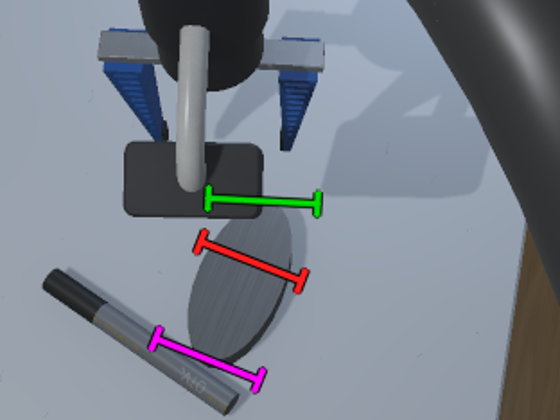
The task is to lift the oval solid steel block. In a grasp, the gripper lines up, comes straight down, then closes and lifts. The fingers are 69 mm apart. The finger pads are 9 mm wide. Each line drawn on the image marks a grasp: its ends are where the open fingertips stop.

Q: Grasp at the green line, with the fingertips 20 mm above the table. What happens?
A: The fingers miss it, and close on air.
